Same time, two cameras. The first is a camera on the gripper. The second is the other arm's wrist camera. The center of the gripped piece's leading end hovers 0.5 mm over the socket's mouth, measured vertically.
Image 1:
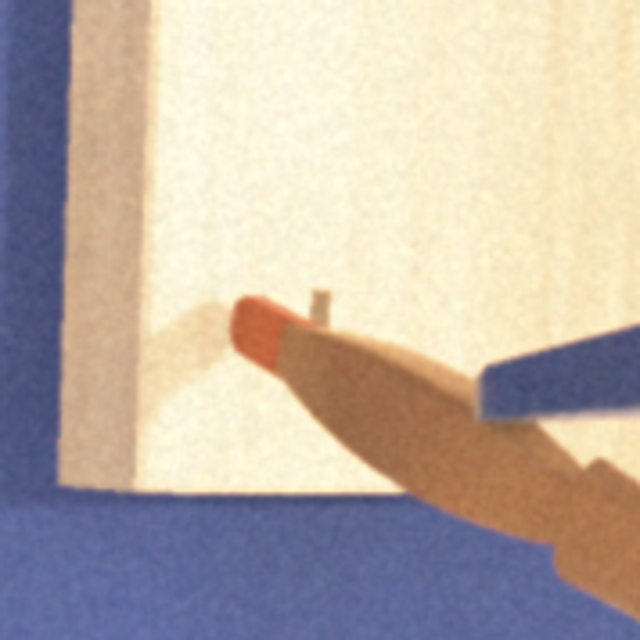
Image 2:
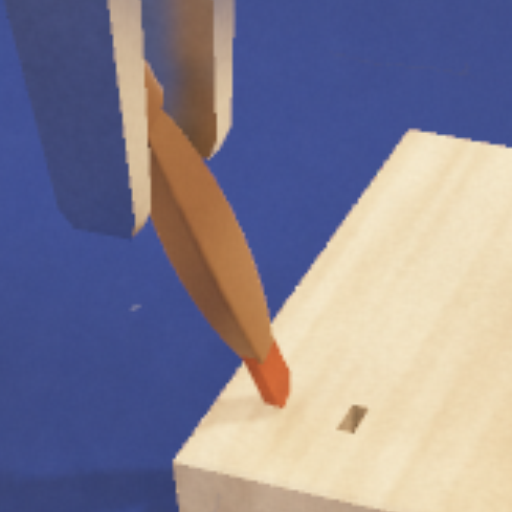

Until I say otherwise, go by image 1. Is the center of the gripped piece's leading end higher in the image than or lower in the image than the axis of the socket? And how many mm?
0.3 mm higher
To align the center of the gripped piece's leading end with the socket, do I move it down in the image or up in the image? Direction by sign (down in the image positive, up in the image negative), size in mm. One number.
0.3
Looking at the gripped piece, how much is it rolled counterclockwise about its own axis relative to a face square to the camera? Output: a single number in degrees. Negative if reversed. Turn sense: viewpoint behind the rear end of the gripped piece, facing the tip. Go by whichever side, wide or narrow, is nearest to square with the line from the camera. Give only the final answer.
23
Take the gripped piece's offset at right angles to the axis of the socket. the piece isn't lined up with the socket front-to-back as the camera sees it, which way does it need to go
back, away from the camera
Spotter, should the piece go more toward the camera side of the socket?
No
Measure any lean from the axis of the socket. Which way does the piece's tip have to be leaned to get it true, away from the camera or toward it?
Toward
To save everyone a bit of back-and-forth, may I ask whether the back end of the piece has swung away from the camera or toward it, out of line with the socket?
Toward
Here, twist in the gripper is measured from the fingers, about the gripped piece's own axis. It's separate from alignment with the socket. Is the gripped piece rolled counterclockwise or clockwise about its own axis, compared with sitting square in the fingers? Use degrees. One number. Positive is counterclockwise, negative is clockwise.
-2
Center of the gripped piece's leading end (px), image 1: (236, 316)
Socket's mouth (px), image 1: (320, 320)
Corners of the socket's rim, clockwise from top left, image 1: (310, 288), (332, 289), (329, 353), (308, 352)
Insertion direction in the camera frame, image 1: [-0.49, -0.05, 0.87]
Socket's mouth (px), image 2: (353, 418)
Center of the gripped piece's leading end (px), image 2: (283, 399)
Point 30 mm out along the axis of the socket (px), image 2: (335, 116)
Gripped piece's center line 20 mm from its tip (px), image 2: (207, 247)
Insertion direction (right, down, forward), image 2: [0.01, 0.69, 0.73]
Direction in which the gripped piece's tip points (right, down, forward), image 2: [0.24, 0.49, 0.84]
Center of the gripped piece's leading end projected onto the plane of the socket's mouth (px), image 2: (284, 403)
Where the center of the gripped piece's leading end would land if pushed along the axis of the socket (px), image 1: (231, 316)
